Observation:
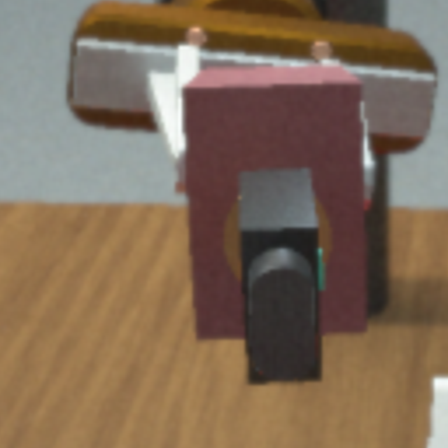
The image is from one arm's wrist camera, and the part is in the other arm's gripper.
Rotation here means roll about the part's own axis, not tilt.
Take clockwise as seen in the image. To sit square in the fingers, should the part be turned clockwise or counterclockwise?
clockwise
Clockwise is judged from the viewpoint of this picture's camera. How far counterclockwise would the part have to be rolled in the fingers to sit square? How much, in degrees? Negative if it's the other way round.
-8
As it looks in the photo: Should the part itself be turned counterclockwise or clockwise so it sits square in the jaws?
clockwise
